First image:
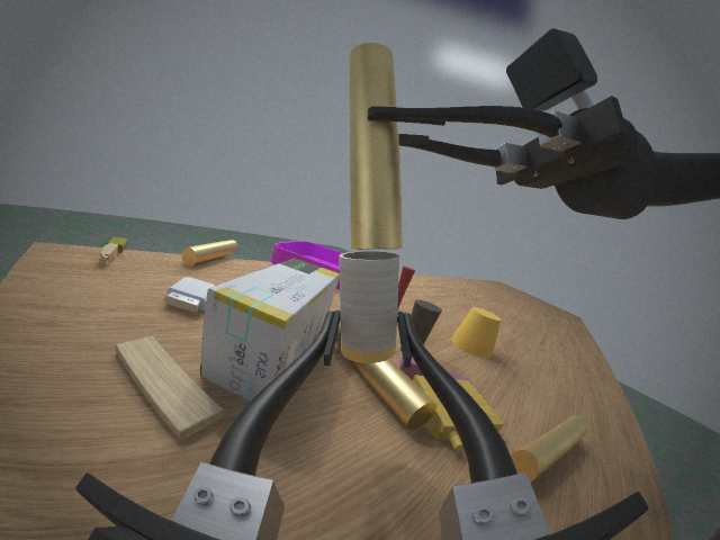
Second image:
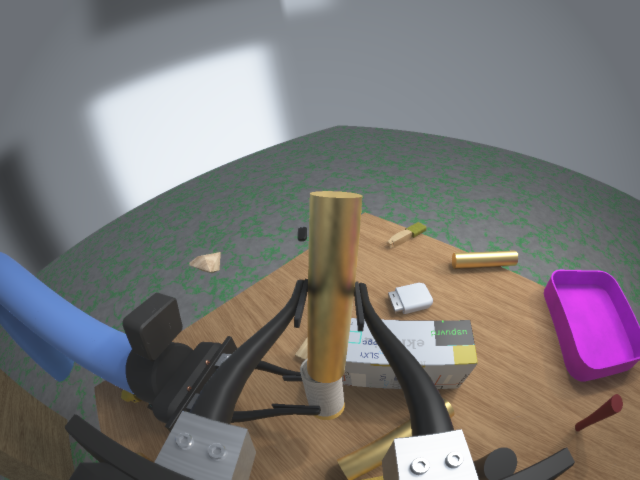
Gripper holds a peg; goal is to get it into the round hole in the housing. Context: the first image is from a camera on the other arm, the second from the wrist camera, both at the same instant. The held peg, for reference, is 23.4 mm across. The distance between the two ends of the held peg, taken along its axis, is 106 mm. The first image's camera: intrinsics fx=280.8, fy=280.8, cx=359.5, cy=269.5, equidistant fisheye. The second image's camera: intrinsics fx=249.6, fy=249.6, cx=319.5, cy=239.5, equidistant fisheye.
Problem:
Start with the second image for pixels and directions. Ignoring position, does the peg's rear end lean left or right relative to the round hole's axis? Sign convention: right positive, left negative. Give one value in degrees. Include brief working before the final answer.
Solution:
Tip at (325, 369)
50 mm back along its center line: (330, 303)
If it were straight, that would be at (316, 304)
The difference has a component of 13.9 px right
At about 1.93 px/mm, that's 13.9 / 1.93 = 7.2 mm
Its rear end leans asin(7.2 / 50) = 8° that way, so its tip points left
=> 8
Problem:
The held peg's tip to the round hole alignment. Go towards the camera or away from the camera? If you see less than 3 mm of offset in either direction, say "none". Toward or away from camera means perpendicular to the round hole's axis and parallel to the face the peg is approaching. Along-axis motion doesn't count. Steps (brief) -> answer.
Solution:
The second image: tip at (325, 369), round hole at (320, 367)
The first image: tip at (376, 248), round hole at (369, 255)
Let g be the gap along the axis, d the offset away from the second image's camera, and s the offset to the right in the second image
s ≈ 3.4 mm
In the second image it looks -1.6 mm out along the axis: 0.69 g + 0.72 d - 0.01 s = -1.6
In the first image it looks 2.9 mm out along the axis: 0.99 g - 0.04 d + 0.14 s = 2.9
Solving: g = 2.3 mm, d = -4.4 mm
=> Away
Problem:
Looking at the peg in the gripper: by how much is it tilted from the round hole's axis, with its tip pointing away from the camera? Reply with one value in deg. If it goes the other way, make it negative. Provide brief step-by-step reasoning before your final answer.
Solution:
Tip at (325, 369)
50 mm back along its center line: (330, 303)
If it were straight, that would be at (316, 304)
The difference has a component of 0.9 px towards the camera
At about 1.01 px/mm, that's 0.9 / 1.01 = 0.9 mm
Its rear end leans asin(0.9 / 50) = 1° that way, so its tip points away from the camera
=> 1
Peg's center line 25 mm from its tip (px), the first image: (375, 194)
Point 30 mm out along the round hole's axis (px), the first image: (369, 186)
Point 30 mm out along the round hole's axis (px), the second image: (314, 333)
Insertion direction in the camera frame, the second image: [0.11, 0.95, 0.30]
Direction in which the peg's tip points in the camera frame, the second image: [-0.03, 0.95, 0.30]
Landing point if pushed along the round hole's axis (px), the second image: (326, 371)
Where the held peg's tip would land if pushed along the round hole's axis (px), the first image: (376, 253)
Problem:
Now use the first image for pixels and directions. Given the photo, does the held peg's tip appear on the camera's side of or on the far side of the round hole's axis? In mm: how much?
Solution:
4.4 mm to the far side
